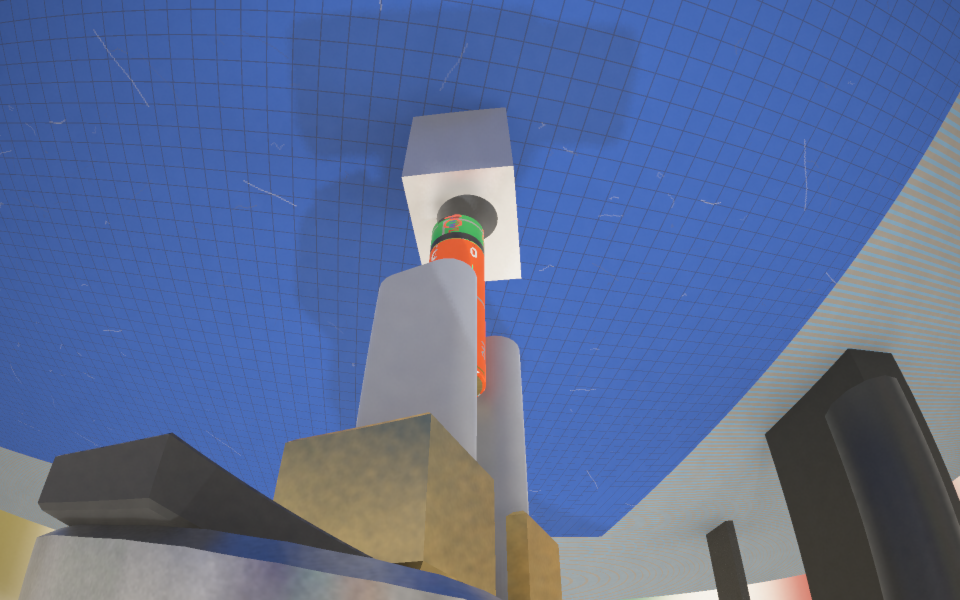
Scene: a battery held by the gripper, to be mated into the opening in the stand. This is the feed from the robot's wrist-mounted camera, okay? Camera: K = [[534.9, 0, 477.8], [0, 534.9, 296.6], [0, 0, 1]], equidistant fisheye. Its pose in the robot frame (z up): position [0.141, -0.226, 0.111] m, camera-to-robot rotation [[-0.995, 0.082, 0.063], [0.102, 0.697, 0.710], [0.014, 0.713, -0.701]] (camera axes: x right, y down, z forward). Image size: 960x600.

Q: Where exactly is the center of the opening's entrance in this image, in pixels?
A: x=467, y=219

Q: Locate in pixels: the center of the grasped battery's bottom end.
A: x=458, y=234

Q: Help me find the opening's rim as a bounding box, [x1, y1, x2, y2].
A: [436, 194, 497, 243]

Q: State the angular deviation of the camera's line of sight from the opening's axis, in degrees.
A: 37°

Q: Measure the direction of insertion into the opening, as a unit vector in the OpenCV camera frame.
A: [-0.01, -0.71, 0.70]

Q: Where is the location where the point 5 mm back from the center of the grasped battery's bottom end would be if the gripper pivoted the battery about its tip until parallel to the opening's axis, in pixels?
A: x=457, y=246

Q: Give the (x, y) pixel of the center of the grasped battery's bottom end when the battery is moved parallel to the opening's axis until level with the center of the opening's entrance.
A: x=458, y=221

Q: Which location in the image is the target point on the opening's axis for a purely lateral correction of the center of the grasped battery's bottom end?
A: x=467, y=233

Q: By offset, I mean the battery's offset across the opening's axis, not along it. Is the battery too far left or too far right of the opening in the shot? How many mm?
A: Left, 2 mm

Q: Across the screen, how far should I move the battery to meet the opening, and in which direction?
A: 2 mm to the right

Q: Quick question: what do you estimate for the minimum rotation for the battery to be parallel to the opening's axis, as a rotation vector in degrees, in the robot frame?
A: [0, -1, 0]

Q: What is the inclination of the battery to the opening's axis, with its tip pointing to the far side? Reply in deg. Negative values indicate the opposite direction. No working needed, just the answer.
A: 0

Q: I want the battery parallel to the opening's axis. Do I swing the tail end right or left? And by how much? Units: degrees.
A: Right, 1°

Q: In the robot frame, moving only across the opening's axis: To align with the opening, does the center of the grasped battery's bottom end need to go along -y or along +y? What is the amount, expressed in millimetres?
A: 0 mm

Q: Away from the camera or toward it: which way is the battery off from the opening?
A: away
